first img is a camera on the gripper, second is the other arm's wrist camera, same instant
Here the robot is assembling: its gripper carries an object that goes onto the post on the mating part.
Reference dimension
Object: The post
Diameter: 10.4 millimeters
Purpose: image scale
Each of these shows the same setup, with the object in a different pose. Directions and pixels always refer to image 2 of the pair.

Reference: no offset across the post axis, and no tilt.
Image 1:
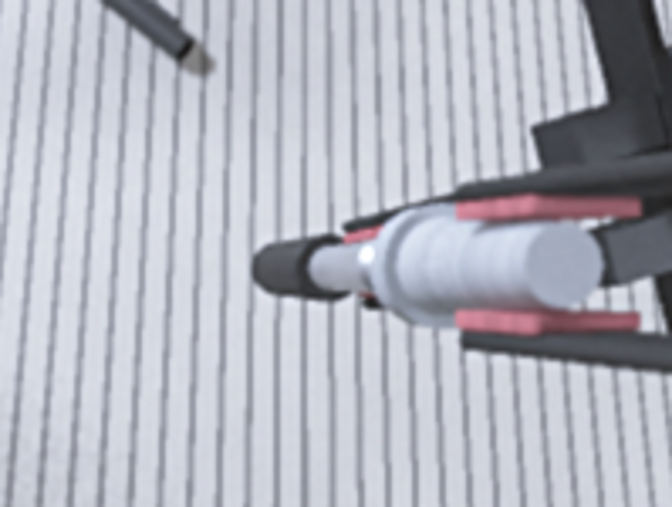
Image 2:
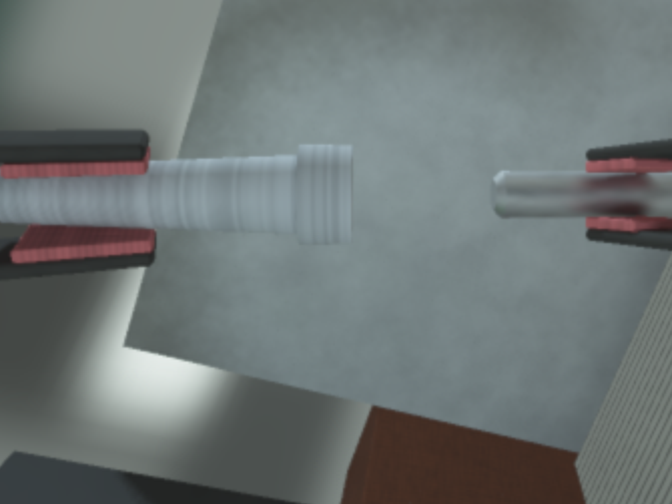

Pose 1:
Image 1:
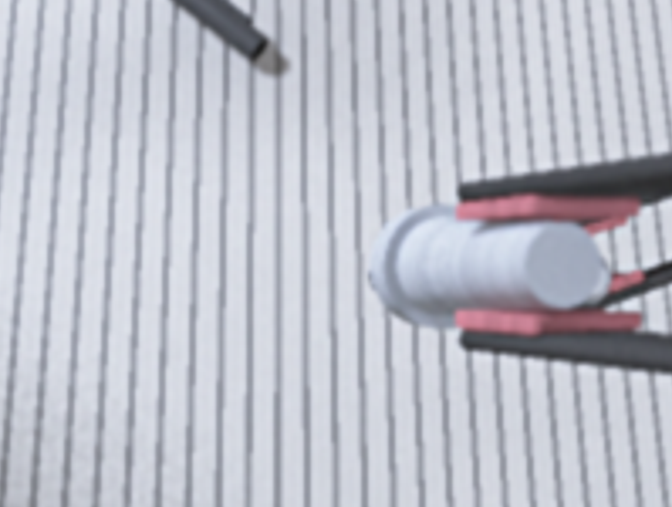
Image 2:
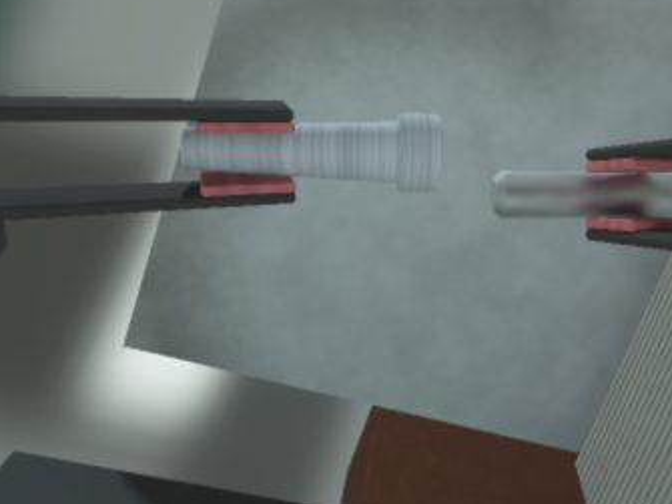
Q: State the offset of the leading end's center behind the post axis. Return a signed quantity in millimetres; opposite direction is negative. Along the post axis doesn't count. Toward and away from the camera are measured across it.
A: 32
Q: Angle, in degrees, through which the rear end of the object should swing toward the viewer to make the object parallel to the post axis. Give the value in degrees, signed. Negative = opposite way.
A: 0
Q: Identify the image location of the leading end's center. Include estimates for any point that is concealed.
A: (437, 153)
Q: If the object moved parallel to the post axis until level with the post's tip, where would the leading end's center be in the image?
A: (469, 153)

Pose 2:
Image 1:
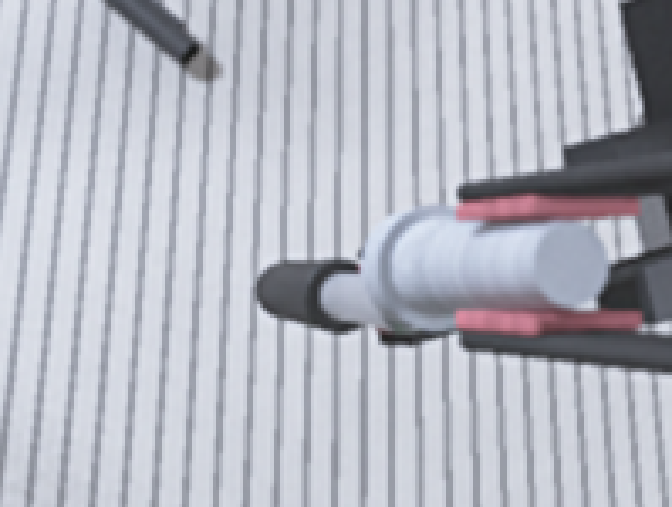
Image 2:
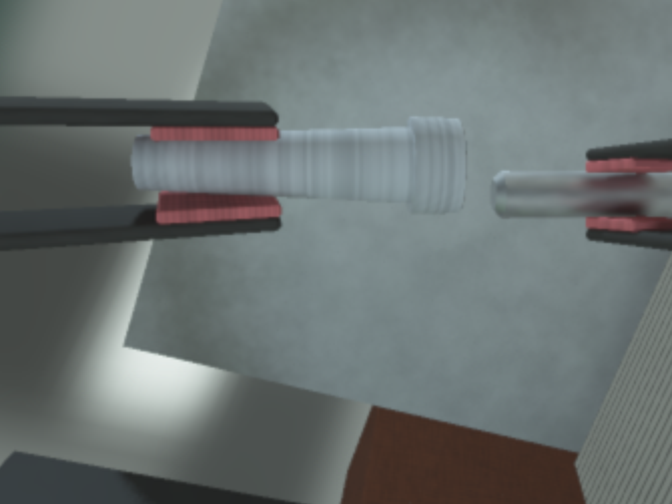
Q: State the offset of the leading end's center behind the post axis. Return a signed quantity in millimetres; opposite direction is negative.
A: -1
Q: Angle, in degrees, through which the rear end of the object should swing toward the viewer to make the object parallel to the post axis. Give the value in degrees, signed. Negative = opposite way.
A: -2
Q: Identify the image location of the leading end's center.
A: (457, 165)
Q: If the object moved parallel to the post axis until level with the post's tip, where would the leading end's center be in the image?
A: (494, 166)

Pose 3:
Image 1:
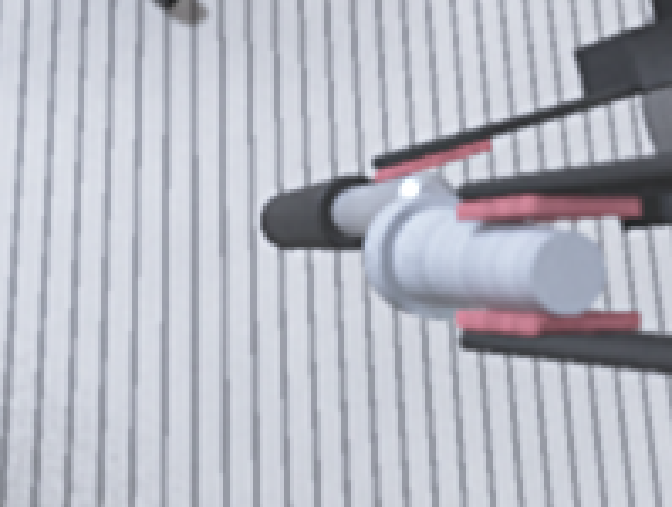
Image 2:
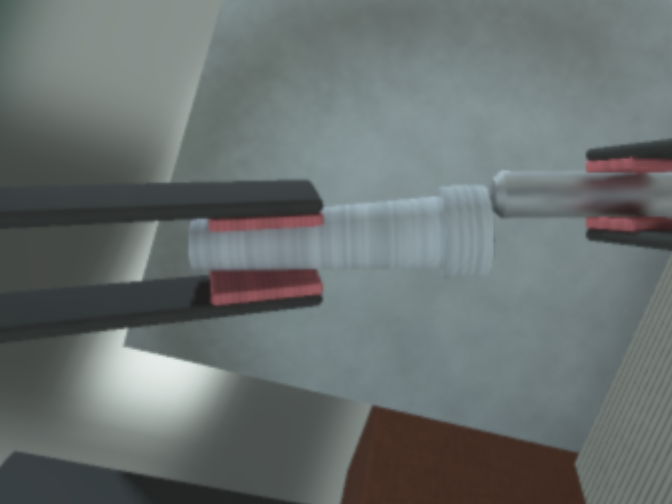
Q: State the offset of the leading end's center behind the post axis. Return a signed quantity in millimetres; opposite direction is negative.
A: 5
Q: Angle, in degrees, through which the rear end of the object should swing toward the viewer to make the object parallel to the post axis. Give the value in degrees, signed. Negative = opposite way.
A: 0
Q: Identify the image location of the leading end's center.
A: (485, 229)
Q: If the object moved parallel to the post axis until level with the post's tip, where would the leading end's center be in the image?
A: (489, 229)

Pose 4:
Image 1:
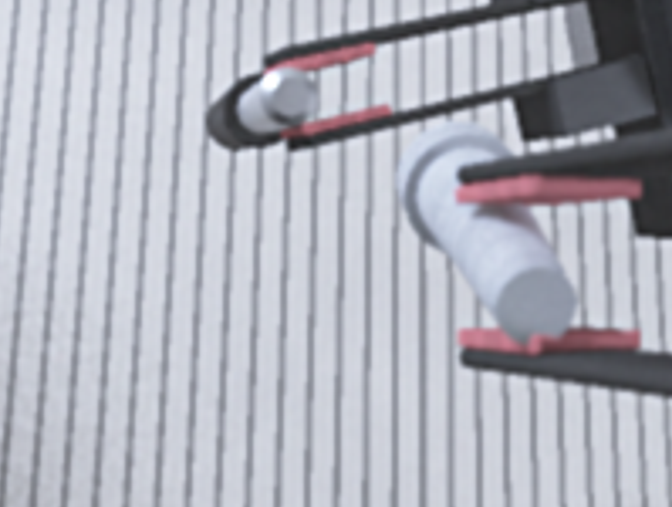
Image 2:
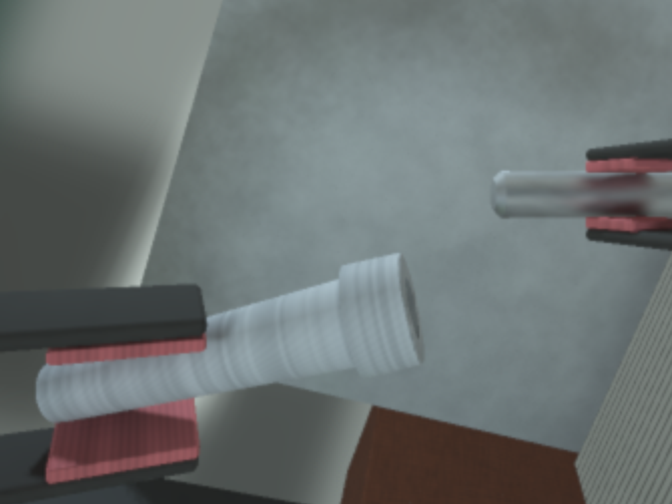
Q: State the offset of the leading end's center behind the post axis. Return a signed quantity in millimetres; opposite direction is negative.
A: -19
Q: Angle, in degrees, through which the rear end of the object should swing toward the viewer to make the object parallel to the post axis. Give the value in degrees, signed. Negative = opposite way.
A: 10
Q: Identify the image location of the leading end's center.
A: (412, 307)
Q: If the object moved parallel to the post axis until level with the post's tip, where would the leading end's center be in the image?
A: (516, 301)

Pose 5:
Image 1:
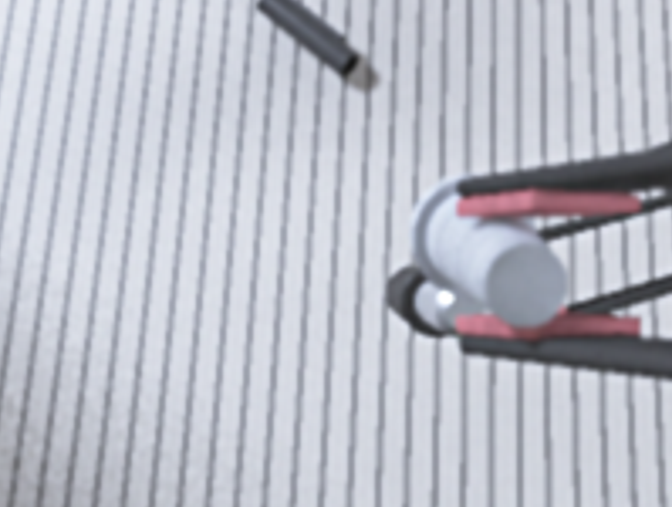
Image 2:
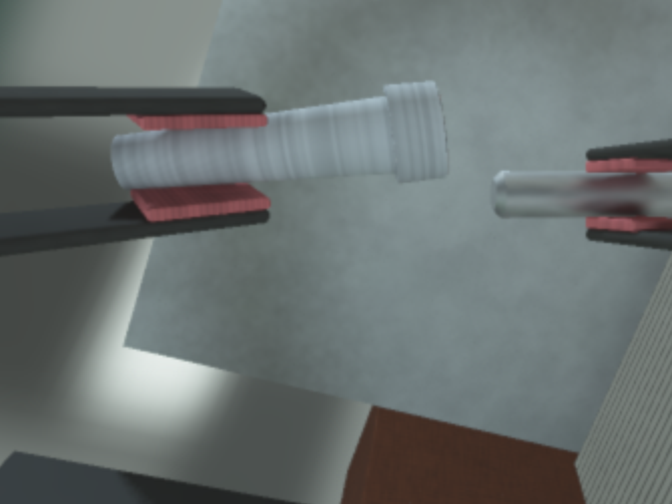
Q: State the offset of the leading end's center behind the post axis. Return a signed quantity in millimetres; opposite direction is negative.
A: -2
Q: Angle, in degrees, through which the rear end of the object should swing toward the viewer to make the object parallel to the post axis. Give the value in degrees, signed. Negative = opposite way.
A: 1
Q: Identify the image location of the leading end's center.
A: (440, 129)
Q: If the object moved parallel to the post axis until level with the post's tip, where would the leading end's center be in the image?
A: (496, 131)
